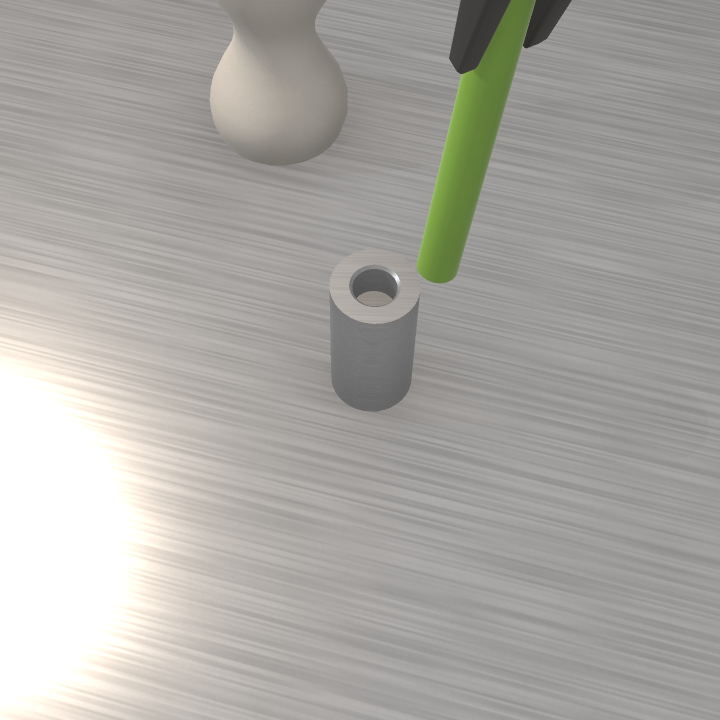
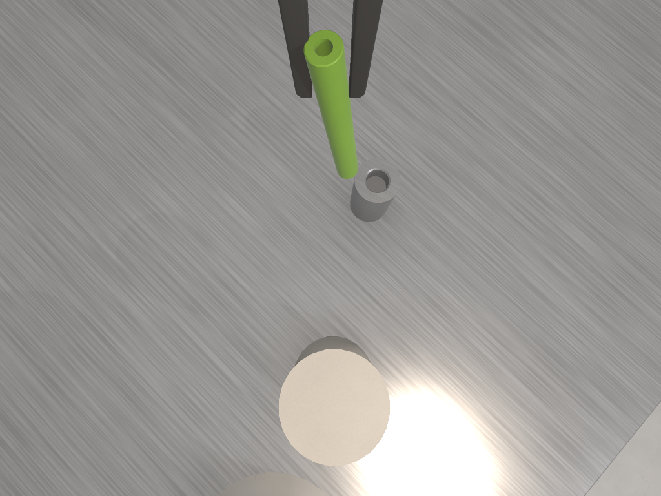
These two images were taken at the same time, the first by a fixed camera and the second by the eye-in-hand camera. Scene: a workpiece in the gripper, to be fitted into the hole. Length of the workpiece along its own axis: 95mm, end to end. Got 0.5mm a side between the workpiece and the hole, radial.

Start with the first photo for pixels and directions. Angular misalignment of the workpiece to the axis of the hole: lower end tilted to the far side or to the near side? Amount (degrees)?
Near side, 3°
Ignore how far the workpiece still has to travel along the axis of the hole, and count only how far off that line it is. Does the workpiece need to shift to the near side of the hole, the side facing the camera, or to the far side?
near
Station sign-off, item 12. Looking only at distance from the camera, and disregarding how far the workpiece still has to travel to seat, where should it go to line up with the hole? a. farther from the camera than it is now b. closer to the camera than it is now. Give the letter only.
b
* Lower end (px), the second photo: (347, 168)
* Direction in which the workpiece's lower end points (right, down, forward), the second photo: [0.11, 0.14, 0.98]
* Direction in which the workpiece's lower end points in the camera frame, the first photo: [-0.11, 0.56, 0.82]
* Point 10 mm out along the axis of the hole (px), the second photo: (380, 174)
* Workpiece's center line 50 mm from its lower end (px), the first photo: (473, 127)
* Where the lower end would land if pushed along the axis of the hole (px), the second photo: (347, 171)
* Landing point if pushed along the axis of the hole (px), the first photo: (436, 275)
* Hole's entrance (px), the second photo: (377, 180)
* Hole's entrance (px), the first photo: (375, 285)
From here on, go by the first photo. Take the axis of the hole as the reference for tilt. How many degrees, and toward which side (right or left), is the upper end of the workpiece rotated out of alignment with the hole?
5° to the right
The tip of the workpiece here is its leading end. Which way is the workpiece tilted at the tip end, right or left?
Left
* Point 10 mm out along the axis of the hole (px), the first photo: (375, 263)
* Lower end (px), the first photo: (437, 266)
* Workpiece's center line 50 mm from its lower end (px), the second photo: (338, 123)
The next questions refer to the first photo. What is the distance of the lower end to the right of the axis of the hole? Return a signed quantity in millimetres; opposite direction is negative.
15.9
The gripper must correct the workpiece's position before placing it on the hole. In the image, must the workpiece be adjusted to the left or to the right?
To the left
